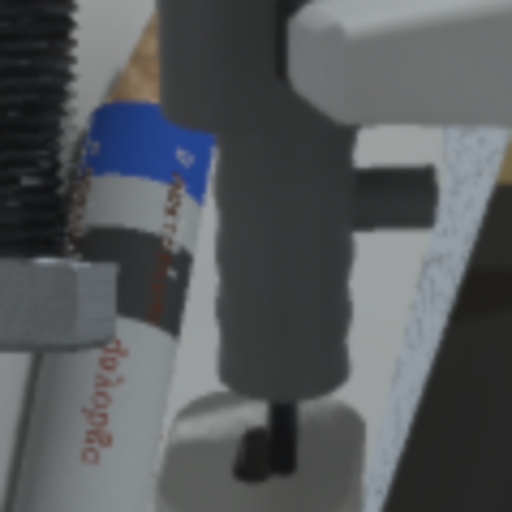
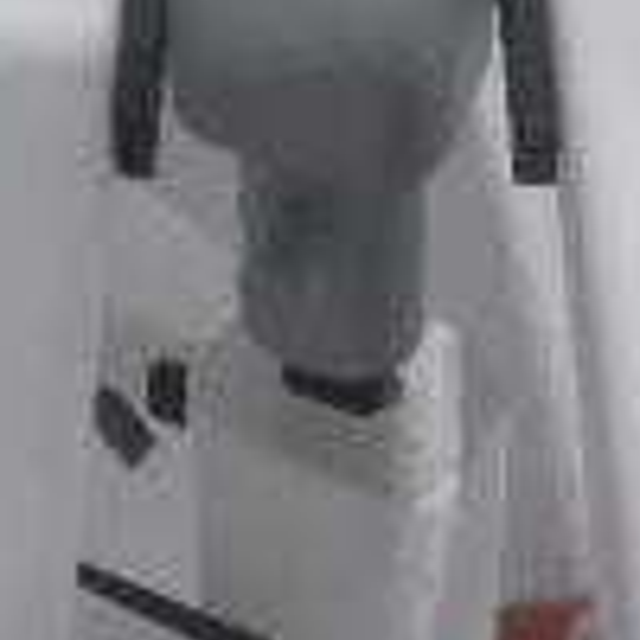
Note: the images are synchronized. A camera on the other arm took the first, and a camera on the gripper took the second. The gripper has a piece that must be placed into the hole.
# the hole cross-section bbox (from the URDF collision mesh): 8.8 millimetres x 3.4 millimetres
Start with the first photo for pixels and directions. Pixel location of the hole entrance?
[256, 454]
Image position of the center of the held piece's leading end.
[282, 453]
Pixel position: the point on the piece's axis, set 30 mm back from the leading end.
[285, 114]
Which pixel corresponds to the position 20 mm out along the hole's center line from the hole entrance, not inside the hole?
[253, 241]
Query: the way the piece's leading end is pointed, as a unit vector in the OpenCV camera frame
[0.07, 0.80, 0.60]
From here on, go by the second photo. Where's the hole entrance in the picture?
[346, 374]
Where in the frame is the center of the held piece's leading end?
[332, 394]
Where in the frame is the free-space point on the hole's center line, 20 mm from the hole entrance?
[347, 179]
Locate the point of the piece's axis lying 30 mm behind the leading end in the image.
[332, 93]
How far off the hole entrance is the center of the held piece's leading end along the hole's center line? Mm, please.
0.2 mm
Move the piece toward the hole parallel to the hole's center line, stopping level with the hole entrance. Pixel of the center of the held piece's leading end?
[332, 395]
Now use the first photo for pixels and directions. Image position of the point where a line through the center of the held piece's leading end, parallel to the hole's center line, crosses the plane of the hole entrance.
[282, 455]
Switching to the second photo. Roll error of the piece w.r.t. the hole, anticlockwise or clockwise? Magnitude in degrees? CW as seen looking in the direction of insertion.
Anticlockwise, 8.4°
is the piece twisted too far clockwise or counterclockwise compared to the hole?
counterclockwise
